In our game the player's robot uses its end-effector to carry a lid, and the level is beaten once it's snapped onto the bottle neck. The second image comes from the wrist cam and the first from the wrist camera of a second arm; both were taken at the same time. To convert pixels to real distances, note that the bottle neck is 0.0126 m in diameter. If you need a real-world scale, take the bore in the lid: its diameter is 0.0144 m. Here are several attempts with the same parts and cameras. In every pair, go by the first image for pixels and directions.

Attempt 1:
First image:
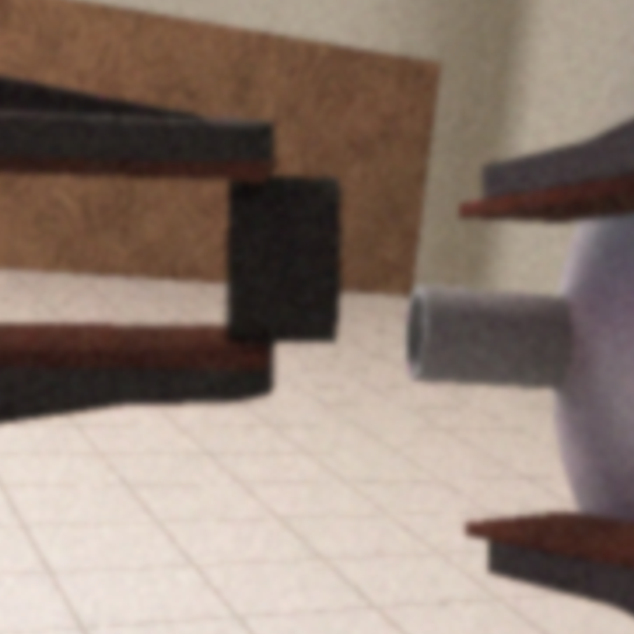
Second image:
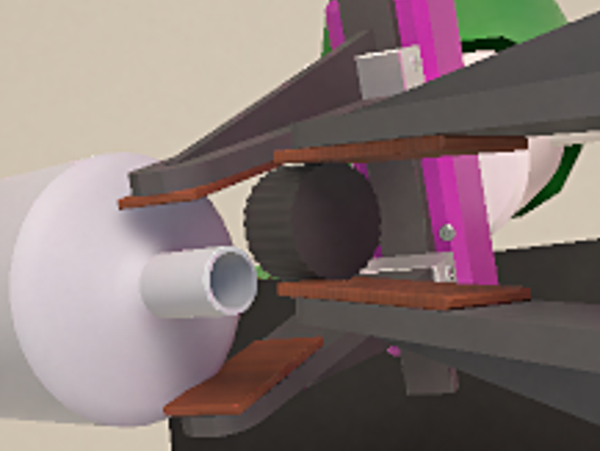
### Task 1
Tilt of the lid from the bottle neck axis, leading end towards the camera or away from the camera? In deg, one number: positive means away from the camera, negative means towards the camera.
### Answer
-6
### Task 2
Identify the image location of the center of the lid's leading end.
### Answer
[336, 261]
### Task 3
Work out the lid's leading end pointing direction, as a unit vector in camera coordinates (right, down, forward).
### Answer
[0.98, 0.02, 0.22]
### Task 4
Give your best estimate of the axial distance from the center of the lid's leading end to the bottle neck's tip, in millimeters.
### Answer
11.6

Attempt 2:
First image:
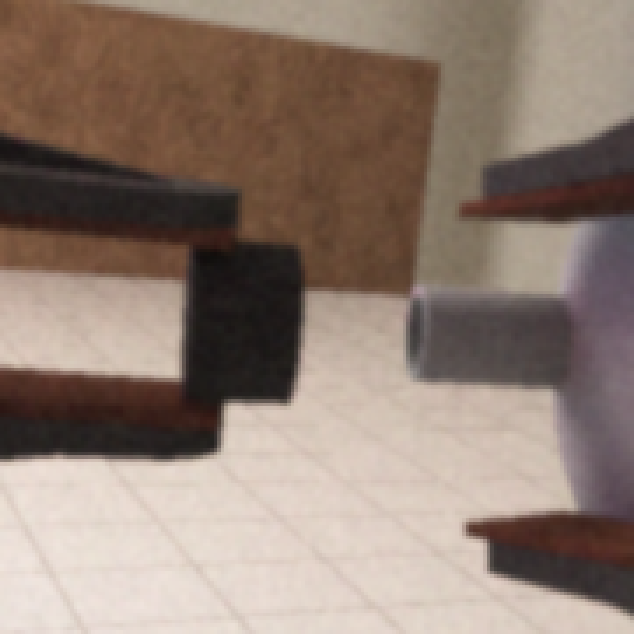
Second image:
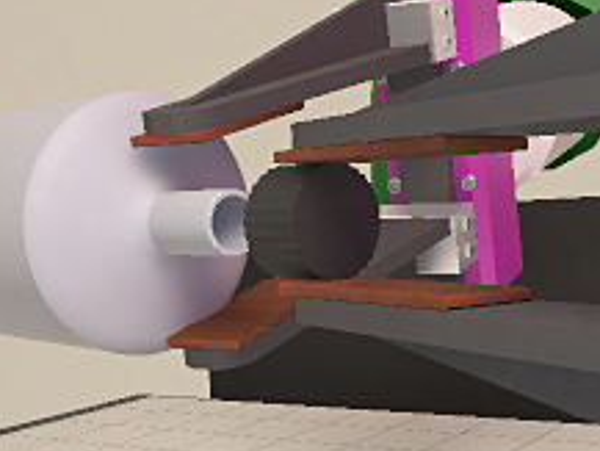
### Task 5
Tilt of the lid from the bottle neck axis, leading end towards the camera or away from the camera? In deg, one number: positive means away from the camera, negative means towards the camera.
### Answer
0
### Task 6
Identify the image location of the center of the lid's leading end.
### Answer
[292, 325]
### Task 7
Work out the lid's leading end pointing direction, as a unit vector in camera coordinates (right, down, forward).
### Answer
[0.95, 0.05, 0.32]
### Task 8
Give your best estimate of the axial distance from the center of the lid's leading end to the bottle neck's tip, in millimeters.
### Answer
15.6

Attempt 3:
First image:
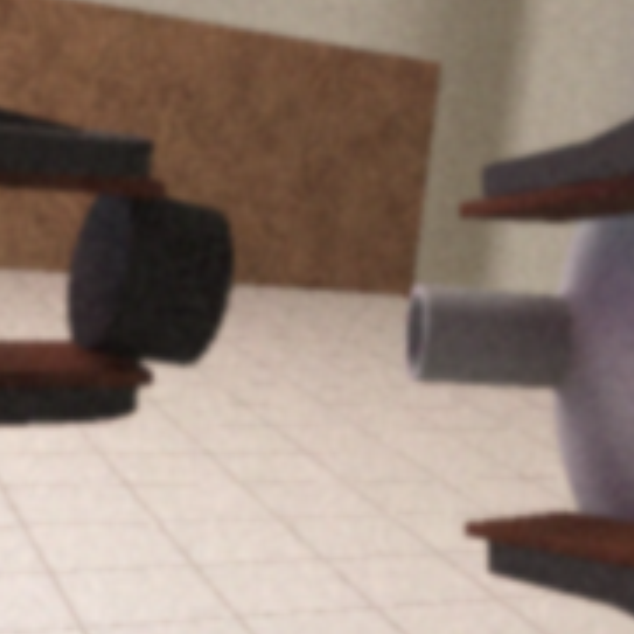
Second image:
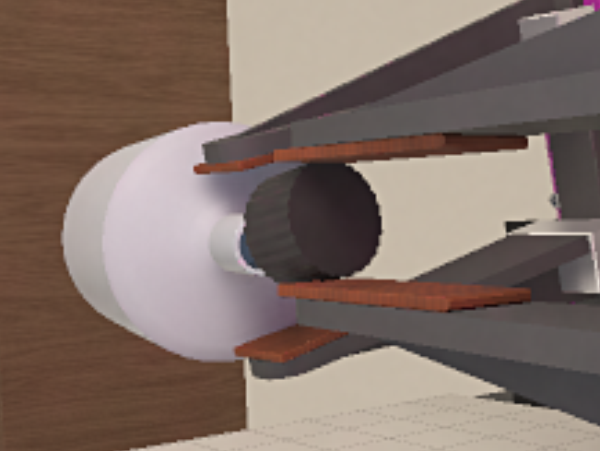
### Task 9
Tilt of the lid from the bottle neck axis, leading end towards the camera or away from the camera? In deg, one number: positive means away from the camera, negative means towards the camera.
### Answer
+19
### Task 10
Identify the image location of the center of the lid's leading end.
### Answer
[198, 287]
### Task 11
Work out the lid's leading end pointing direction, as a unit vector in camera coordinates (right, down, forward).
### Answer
[0.78, 0.15, 0.61]
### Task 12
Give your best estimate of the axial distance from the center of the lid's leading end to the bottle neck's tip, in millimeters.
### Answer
27.1

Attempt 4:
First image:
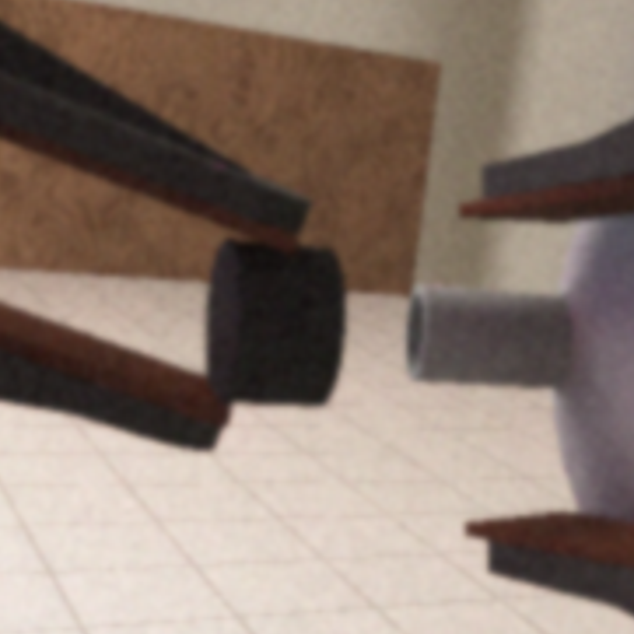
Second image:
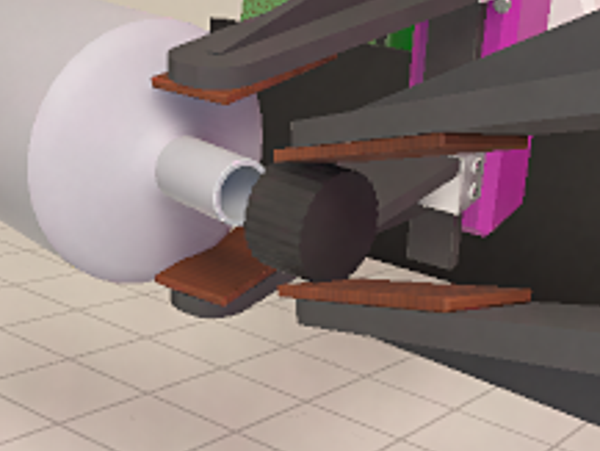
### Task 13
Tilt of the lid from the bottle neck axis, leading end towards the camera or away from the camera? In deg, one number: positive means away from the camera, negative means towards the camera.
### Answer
+7
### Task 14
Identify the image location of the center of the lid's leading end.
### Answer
[323, 327]
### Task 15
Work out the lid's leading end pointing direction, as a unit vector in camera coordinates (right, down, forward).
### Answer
[0.90, 0.04, 0.43]
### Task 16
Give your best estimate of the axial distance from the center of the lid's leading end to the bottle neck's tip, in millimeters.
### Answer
11.8

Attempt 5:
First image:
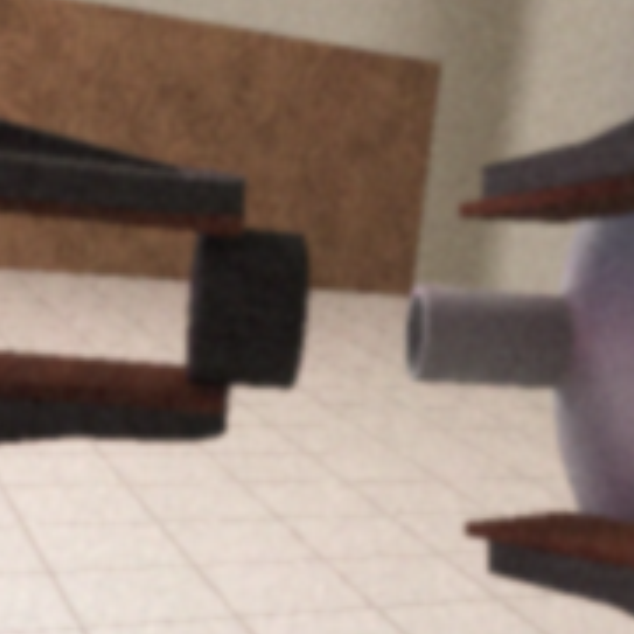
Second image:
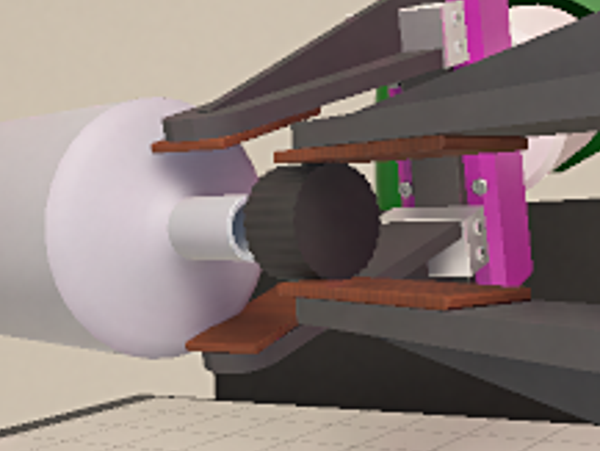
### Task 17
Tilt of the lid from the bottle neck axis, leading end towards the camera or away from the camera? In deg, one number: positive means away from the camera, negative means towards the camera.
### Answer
+1
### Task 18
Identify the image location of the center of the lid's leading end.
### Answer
[296, 311]
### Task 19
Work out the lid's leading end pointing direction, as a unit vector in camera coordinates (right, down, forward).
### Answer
[0.94, 0.07, 0.33]
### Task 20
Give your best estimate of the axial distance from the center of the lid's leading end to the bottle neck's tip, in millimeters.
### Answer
14.7
